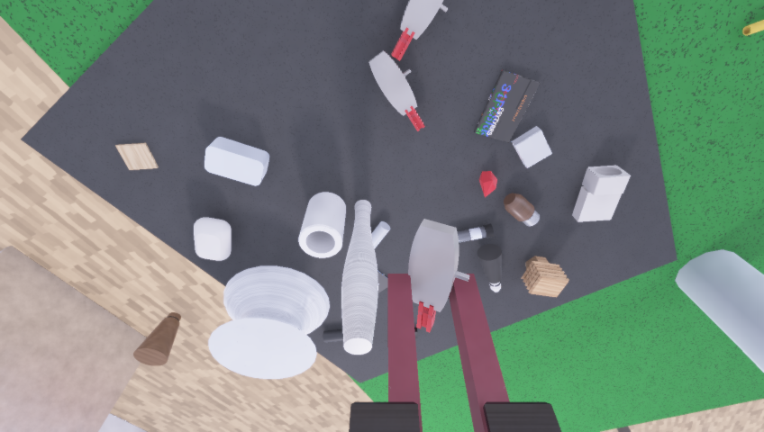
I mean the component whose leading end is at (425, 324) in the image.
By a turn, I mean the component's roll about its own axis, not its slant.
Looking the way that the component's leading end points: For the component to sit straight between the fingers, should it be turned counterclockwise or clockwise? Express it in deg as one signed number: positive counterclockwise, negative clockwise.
25
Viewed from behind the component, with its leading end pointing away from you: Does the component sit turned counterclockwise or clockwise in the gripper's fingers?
Clockwise
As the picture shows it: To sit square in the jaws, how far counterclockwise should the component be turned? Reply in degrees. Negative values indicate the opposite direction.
25
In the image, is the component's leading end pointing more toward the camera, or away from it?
Away
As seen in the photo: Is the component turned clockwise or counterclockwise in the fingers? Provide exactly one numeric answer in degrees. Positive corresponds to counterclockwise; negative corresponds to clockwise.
-25
